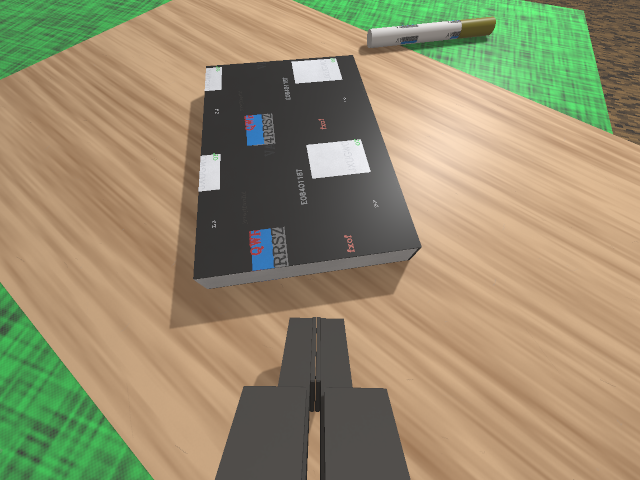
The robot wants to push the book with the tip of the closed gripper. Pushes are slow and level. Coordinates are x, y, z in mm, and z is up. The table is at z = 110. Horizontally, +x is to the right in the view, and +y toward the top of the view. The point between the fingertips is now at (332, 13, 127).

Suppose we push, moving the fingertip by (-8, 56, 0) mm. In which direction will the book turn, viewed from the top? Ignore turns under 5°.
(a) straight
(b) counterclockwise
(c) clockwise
a
